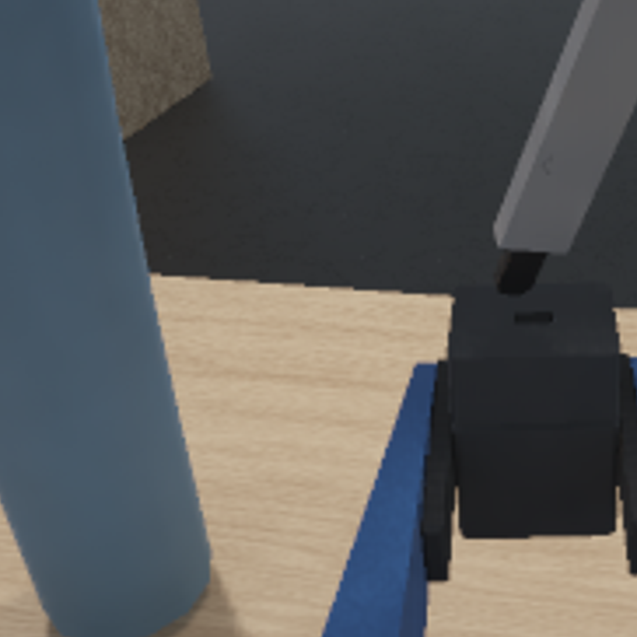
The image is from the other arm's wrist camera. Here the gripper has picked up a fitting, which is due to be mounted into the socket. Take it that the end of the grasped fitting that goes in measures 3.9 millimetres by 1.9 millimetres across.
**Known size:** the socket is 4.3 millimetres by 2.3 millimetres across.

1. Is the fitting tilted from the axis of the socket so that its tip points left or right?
Left
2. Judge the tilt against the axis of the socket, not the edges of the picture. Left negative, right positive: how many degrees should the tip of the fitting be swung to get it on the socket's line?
19°
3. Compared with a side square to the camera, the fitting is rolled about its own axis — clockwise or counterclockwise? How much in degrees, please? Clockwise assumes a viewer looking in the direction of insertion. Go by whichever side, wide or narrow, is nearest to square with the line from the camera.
Unclear from this view: probably between 22 deg counterclockwise and 64 deg counterclockwise. A closer look or another angle would help.
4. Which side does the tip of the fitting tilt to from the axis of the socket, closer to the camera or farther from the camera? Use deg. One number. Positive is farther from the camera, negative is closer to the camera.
16
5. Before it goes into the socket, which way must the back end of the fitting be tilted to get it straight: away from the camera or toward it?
The back end must be tilted 16° away from the camera.
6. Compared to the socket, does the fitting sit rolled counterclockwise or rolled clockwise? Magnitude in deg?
Unclear from this view: probably between 11 deg clockwise and 32 deg counterclockwise. A closer look or another angle would help.
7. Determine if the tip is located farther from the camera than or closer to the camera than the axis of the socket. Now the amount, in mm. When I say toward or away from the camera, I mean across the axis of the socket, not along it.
Closer, 1 mm
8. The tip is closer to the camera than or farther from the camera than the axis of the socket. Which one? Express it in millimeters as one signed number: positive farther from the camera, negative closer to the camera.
-1
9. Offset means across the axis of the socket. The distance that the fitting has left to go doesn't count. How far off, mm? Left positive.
2 mm
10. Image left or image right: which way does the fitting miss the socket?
Image left
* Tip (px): (508, 290)
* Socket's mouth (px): (533, 317)
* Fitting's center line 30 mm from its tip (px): (617, 37)
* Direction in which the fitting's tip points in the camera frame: [-0.33, 0.68, 0.66]
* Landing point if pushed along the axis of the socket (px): (509, 322)
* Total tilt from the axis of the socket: 24 deg
